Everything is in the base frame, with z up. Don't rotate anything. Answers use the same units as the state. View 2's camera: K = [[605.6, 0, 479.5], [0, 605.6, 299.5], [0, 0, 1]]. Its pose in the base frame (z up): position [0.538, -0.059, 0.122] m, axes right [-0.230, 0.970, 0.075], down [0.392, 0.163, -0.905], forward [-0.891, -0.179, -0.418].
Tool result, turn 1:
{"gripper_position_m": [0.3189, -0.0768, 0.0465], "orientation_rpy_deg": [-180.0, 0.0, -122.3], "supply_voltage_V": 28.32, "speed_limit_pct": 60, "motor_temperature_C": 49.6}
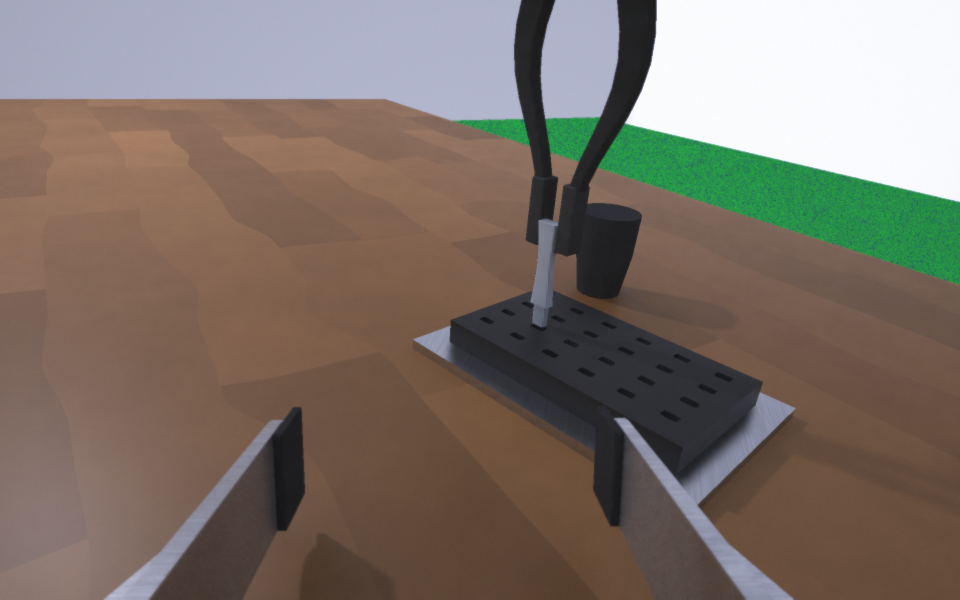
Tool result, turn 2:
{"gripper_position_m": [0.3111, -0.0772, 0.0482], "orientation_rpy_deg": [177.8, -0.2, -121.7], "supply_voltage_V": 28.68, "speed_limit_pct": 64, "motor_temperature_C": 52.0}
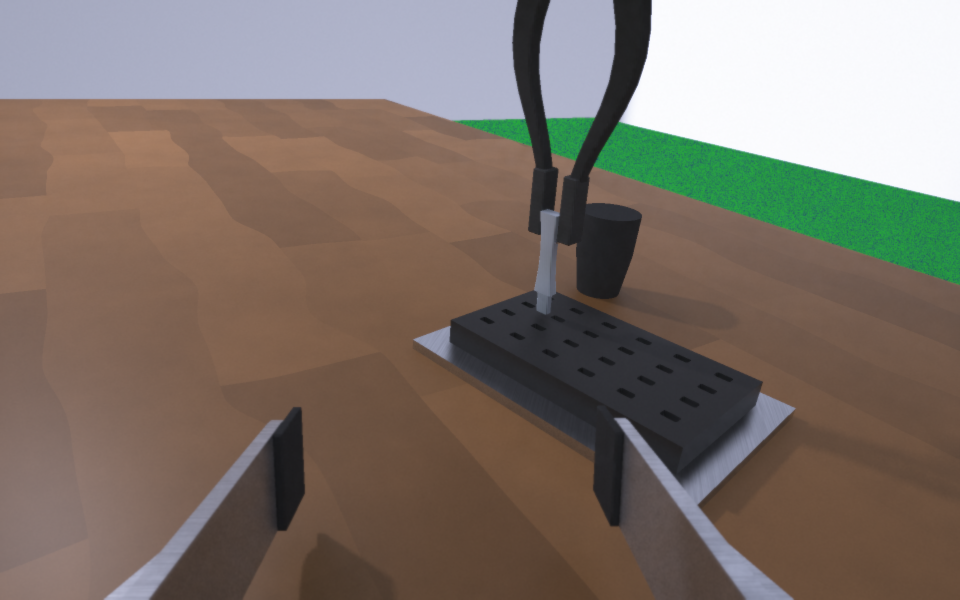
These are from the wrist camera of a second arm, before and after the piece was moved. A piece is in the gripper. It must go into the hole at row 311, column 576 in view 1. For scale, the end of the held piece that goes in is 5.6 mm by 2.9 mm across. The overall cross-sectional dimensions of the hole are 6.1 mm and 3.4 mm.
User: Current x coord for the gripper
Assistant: 0.3111 m
